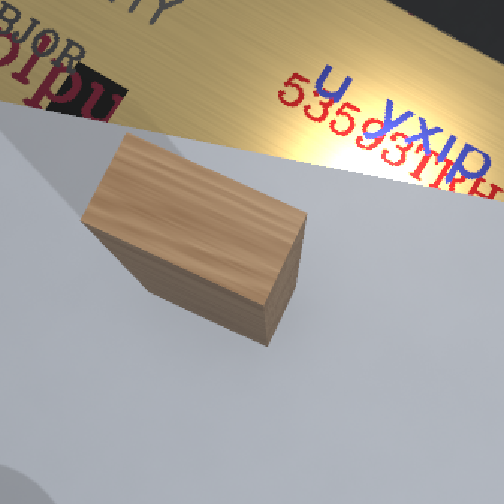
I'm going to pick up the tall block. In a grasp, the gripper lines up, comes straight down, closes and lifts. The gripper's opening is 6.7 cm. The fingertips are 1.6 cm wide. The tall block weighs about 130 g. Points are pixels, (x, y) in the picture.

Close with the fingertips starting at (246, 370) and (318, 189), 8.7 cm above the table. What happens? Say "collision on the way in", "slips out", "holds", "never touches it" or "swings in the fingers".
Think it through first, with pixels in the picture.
Way in: clear.
The fingers overlap it by 4.0 cm from their tips.
Width at the pads: 2.9 cm
Once gripped, the pads press on it head-on.
Weight: about 130 g
Center of mass: (211, 261), 2.7 cm horizontally from the middle of where it's gripped
The pads can hold that.
Answer: holds
